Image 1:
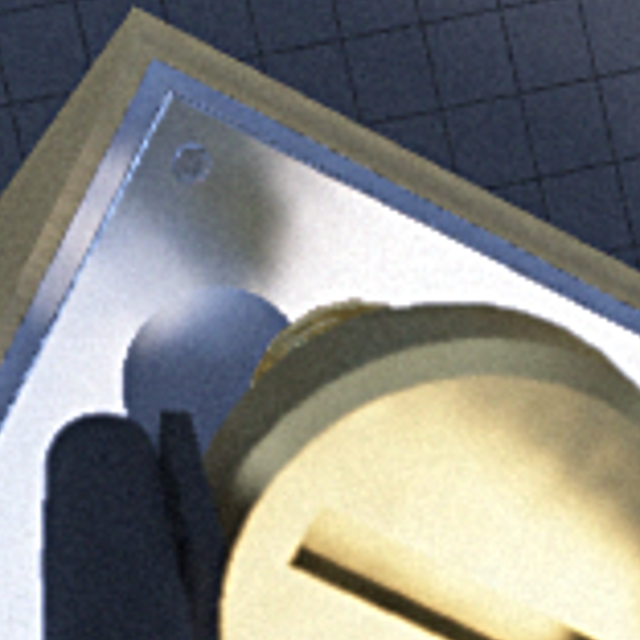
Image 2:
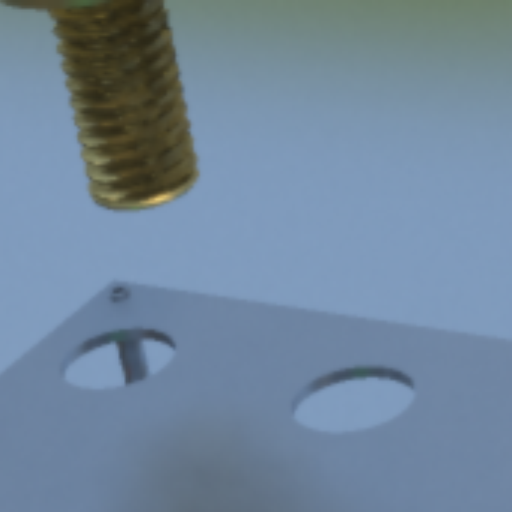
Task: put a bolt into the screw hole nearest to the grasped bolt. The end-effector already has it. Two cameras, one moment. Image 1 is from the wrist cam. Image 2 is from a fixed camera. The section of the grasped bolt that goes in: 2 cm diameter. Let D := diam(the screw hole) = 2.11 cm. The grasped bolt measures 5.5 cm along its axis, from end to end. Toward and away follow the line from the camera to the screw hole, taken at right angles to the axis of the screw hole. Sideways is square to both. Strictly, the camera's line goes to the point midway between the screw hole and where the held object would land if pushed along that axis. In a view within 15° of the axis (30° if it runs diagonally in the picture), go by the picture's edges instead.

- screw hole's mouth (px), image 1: (214, 381)
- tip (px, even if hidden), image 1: (347, 398)
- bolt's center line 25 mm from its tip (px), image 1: (392, 480)
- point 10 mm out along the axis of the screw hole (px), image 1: (222, 407)
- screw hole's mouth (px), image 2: (117, 358)
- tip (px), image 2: (145, 186)
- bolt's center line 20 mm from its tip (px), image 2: (122, 78)
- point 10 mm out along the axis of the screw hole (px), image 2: (106, 308)
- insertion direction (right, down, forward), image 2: [0.21, 0.79, 0.57]
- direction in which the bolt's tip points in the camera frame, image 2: [0.21, 0.79, 0.57]
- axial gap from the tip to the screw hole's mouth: 29.3 mm
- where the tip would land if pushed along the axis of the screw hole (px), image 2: (176, 334)
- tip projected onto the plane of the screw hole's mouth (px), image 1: (307, 324)
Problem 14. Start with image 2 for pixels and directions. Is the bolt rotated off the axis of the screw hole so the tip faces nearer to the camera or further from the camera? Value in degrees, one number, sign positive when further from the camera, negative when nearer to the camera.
0
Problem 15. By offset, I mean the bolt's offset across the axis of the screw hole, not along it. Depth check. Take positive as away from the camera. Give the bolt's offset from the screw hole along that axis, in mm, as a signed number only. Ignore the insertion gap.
+3.6
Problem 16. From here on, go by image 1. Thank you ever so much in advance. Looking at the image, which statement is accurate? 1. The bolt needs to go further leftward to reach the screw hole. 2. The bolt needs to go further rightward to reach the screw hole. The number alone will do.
1
